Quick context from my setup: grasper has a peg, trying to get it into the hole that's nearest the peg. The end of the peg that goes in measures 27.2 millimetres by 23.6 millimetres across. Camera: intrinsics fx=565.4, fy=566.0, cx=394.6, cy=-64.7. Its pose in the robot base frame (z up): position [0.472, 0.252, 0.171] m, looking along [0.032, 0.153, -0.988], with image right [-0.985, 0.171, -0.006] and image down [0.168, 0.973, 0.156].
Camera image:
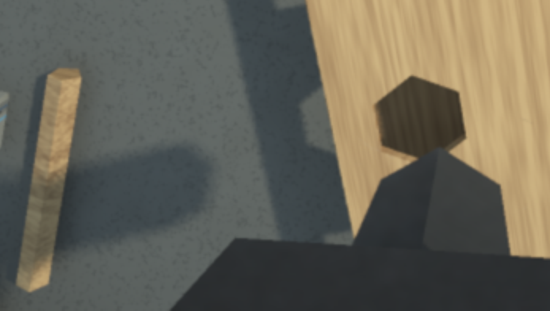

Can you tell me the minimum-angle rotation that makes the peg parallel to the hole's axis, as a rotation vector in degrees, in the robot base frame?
[-14, -5, 0]

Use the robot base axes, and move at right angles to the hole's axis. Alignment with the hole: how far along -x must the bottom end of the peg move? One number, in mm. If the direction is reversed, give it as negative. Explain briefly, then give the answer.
Move right ≈ -2.6 mm, along [-1.00, 0.08, 0.00]
Move farther from the camera ≈ 2.7 mm, along [0.08, 1.00, 0.00]
x: -2.6 × -1.0 + 2.7 × 0.08 = 2.8 mm
Answer: -2.8

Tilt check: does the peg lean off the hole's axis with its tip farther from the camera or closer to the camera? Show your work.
If it were straight, the peg would be seen about 36° from end-on
It's seen about 22° from end-on
Its back end leans 36 - 22 = 14° closer to the camera, so its tip points farther from the camera
Answer: farther

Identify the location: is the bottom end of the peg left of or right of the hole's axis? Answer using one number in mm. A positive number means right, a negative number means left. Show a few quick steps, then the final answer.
Tip at (440, 217), hole at (419, 122)
Gap along the axis ≈ 44.8 mm
Pushed straight in, it lands at (428, 111)
Its miss has a component of 9.3 px right
Scale that way ≈ 3.64 px/mm
Offset = 9.3 / 3.64 = 2.6 mm
Answer: 2.6

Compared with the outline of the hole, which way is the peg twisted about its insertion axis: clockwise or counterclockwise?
It's twisted clockwise.

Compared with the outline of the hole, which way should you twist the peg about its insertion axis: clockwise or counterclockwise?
Twist it counterclockwise.

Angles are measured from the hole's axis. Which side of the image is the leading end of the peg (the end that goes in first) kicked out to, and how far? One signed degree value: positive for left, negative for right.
-6°

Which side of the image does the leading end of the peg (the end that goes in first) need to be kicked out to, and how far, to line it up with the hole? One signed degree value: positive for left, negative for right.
6°

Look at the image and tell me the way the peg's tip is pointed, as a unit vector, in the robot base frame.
[-0.08, 0.25, -0.97]
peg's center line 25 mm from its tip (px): (431, 286)
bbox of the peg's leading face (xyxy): [380, 150, 501, 286]
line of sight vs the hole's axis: 27°
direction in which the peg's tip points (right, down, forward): [0.13, 0.07, 0.99]
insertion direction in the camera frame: [0.01, -0.16, 0.99]
